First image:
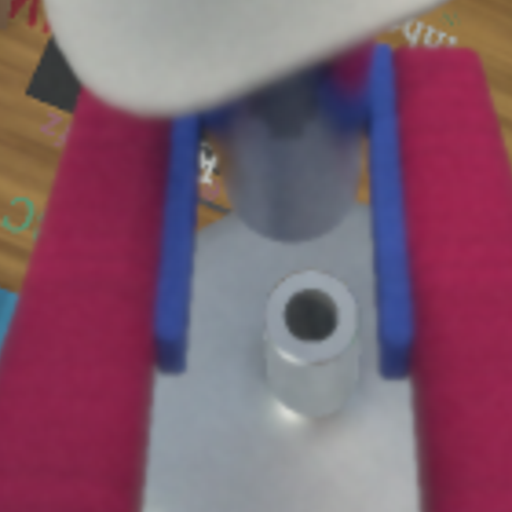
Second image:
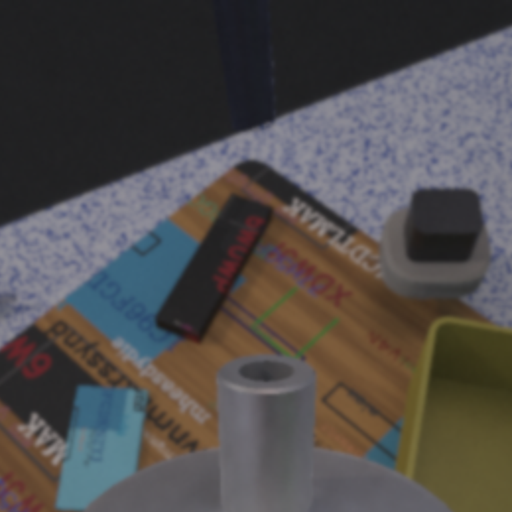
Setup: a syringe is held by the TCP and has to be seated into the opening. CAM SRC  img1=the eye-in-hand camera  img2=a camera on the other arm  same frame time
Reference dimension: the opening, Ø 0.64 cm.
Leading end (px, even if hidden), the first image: (295, 216)
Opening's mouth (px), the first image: (311, 315)
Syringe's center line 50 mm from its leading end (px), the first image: (281, 65)
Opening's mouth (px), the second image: (266, 370)
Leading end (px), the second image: (254, 124)
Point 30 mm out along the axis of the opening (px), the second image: (267, 67)
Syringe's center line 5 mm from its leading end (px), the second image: (248, 67)
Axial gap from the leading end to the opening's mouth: 25.2 mm
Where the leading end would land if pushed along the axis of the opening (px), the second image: (255, 369)
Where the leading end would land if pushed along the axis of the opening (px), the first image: (300, 315)
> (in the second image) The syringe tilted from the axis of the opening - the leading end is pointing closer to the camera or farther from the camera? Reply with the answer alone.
Farther
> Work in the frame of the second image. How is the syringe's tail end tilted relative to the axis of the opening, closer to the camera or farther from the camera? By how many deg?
Closer, 13°
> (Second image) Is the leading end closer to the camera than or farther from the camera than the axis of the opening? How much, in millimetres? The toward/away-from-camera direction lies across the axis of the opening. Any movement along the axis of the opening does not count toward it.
Farther, 0.5 mm
